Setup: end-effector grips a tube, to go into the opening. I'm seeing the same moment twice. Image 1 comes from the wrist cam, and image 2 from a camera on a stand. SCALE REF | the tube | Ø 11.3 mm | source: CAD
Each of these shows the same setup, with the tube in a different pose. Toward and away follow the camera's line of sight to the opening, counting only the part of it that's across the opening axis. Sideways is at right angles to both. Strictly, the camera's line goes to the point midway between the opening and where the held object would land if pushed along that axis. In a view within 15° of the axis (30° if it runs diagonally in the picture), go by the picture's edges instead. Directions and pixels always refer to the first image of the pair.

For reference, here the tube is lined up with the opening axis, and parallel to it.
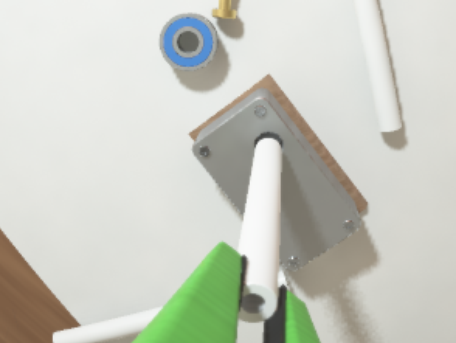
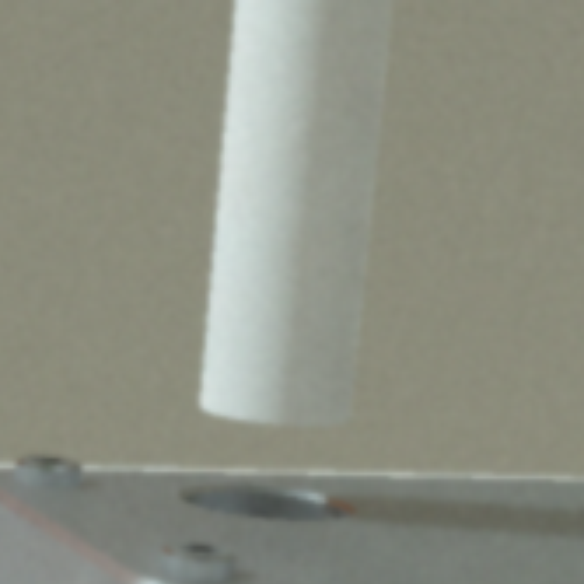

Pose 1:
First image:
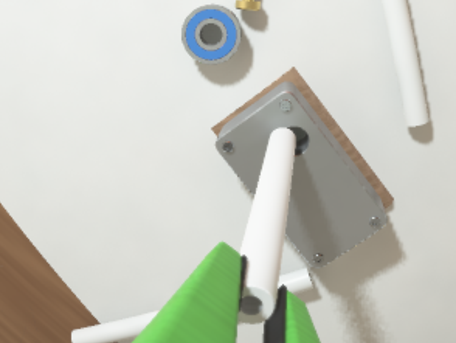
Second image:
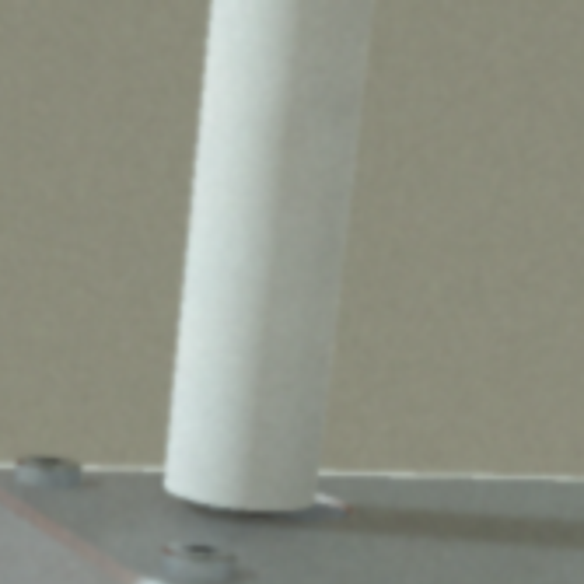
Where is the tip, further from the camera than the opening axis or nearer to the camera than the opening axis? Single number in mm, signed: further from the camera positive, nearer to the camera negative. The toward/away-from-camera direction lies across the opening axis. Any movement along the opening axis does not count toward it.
-0.7
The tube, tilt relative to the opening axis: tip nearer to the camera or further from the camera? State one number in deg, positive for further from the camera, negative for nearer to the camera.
-1
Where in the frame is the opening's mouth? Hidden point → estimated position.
(294, 141)

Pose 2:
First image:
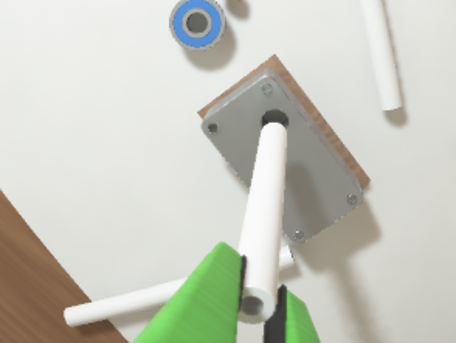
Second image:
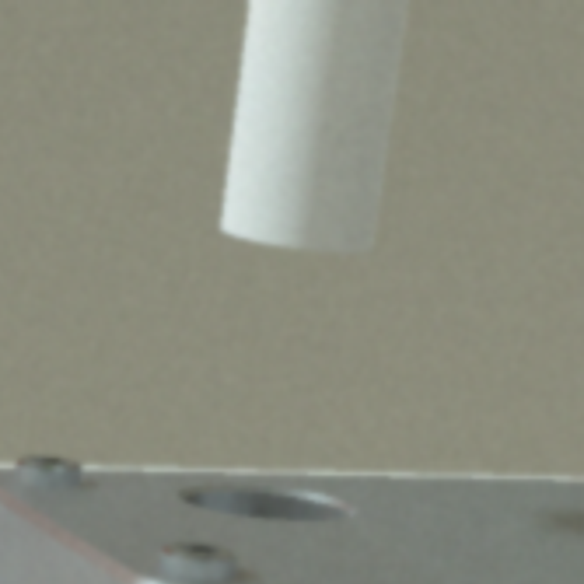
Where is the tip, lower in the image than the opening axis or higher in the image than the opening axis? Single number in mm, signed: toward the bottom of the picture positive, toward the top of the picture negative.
0.4
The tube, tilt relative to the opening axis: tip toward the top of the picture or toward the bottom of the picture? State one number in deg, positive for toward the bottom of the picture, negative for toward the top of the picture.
-3
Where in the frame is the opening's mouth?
(274, 122)

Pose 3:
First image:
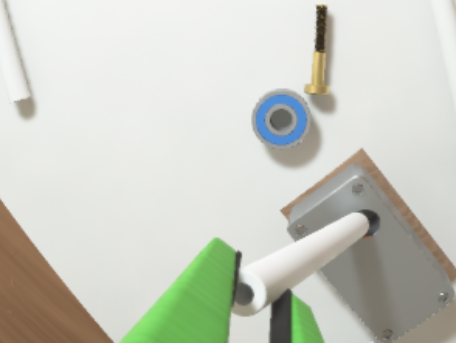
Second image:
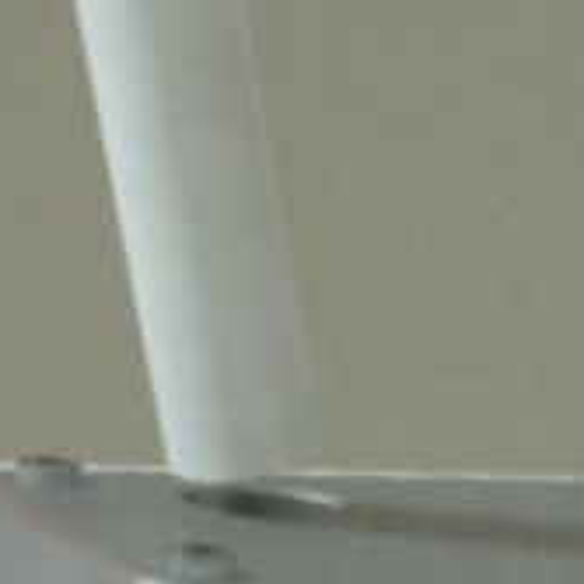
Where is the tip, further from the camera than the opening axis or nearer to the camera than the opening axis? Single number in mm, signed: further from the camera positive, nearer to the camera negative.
-1.7
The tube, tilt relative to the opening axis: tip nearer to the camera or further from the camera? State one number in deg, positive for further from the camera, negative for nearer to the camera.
14
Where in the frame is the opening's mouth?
(365, 223)

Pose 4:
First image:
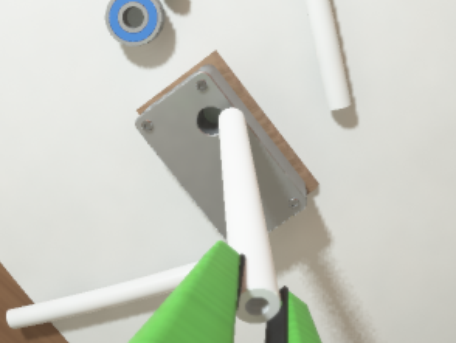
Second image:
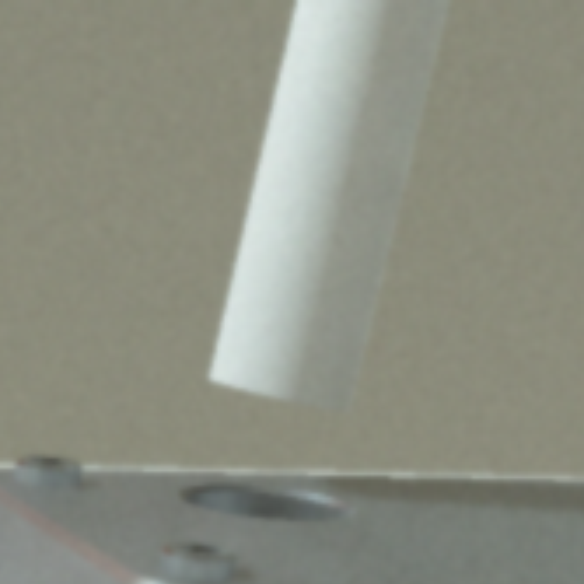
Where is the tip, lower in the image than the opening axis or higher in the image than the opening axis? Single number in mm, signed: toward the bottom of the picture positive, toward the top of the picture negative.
-2.2
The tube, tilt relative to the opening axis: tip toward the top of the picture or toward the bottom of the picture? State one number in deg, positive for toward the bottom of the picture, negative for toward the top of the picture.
-6
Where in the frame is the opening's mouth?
(211, 121)

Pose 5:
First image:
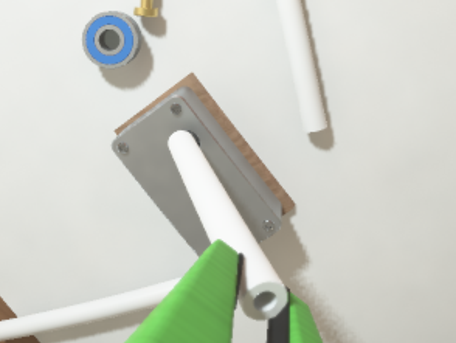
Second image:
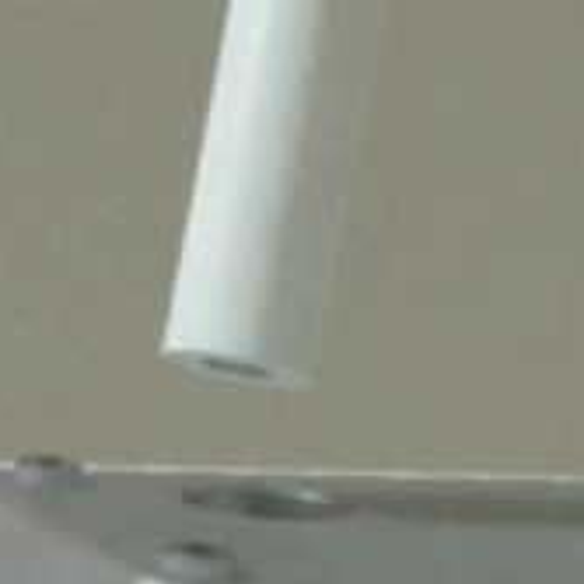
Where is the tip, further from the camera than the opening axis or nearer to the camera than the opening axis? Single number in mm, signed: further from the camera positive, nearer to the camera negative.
-2.7
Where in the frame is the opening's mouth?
(185, 144)
